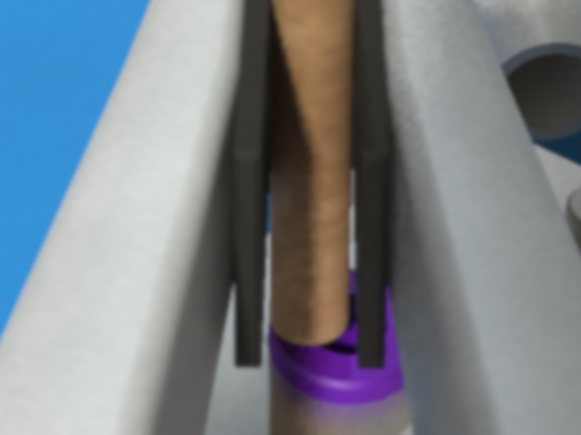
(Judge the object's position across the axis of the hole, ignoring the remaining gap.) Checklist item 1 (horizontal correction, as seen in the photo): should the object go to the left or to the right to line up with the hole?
Right

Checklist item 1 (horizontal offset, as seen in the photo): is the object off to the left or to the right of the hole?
Left

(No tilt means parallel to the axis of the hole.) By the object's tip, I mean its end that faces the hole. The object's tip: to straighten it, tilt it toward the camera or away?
Away, by 7°.

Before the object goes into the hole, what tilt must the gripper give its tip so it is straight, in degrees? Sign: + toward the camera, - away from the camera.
-7°

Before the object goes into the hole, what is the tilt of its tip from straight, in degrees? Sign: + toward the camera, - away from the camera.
+7°

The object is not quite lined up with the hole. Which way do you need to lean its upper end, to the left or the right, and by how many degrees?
To the right, 2°

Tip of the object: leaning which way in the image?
Right
